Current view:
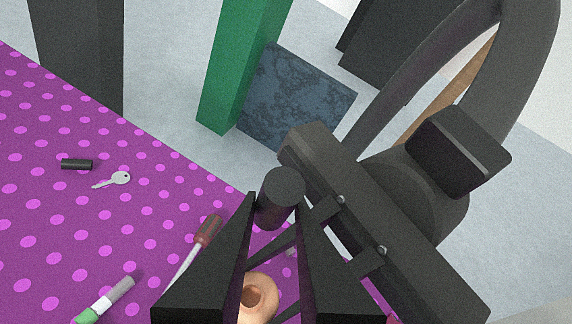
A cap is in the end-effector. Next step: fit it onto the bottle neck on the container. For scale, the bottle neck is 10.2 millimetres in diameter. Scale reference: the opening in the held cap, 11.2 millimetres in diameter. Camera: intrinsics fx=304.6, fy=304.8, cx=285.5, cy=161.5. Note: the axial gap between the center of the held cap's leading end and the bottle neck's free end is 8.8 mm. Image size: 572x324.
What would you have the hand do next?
Swing the cap's back end 10° left, pivoting on its leading end. Shift the cap 6.5 mm left and 29.8 mm toward the bottom of the picture. Then push it straight on.
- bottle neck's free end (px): (250, 295)
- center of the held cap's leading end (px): (268, 214)
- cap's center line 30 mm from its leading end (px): (284, 186)
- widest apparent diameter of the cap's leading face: 34 px
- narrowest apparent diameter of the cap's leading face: 32 px
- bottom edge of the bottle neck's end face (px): (249, 310)
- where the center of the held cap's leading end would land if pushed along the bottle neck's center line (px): (269, 221)
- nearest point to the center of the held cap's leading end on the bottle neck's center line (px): (248, 293)
